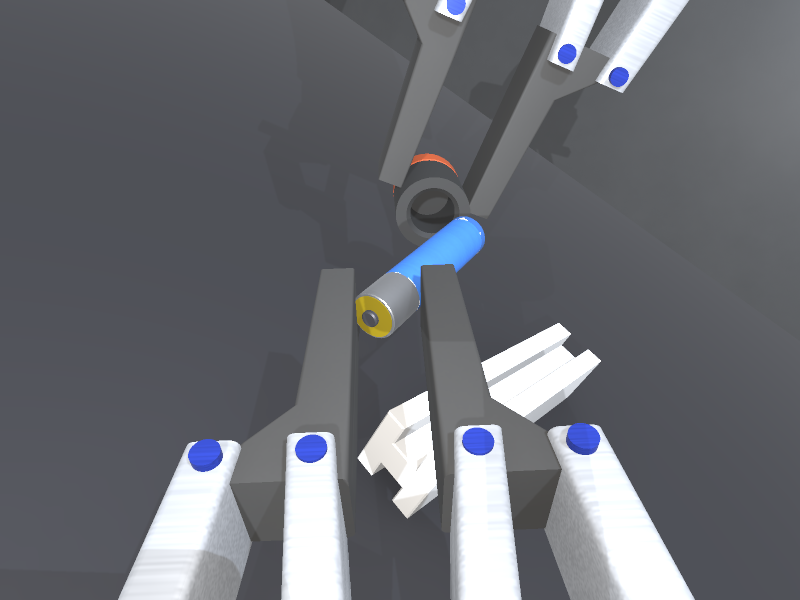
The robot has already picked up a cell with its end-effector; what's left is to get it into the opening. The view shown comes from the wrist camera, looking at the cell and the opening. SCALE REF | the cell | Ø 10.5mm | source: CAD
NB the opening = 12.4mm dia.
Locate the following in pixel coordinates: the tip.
(466, 235)

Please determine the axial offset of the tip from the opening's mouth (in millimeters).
13 mm

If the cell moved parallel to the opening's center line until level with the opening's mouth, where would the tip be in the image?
(459, 216)

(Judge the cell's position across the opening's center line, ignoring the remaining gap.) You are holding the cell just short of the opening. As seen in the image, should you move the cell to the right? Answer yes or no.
No

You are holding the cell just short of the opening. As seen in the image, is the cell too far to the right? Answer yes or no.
Yes

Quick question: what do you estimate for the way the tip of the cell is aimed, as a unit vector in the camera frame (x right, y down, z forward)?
[0.53, -0.47, 0.71]

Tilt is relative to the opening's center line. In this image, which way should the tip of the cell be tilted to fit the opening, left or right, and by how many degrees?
Left, 33 degrees

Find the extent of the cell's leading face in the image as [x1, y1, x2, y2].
[449, 216, 484, 253]

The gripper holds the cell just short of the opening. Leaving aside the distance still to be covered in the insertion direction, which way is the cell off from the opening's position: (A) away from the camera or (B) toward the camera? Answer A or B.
A

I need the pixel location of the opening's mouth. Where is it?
(432, 213)
